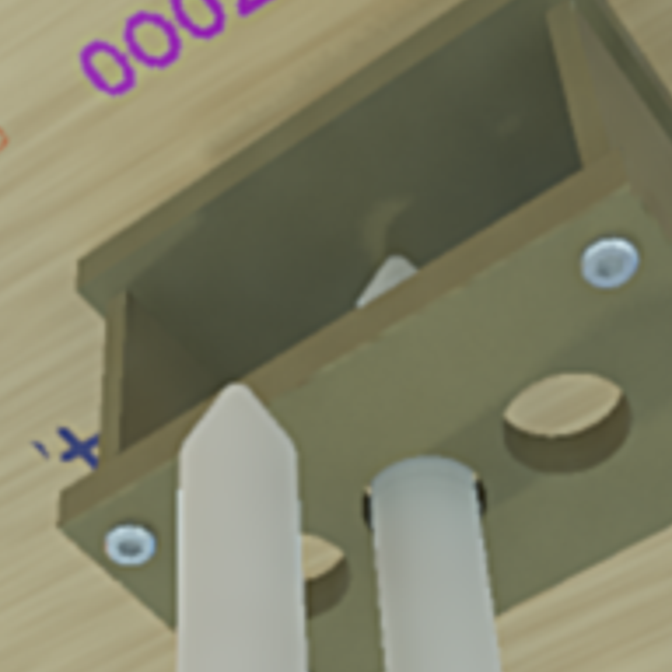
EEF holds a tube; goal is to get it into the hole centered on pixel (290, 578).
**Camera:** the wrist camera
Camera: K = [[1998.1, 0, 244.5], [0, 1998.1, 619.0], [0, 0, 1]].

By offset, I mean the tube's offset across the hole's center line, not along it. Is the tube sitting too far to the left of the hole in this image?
Yes
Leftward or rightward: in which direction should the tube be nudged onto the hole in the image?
Rightward
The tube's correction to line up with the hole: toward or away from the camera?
Away
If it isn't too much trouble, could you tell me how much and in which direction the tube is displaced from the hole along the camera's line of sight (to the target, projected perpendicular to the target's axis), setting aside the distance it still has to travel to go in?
28 mm toward the camera
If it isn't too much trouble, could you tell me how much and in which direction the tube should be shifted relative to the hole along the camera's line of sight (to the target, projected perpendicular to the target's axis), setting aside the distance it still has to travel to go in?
28 mm away from the camera
